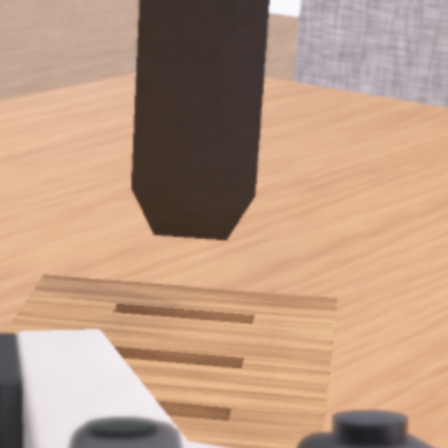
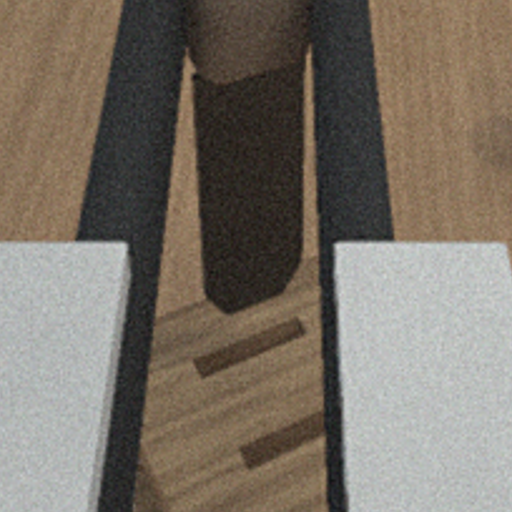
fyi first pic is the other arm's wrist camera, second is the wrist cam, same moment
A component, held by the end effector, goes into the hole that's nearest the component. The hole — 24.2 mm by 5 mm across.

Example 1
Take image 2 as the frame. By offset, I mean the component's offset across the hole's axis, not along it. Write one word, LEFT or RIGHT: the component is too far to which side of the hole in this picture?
RIGHT
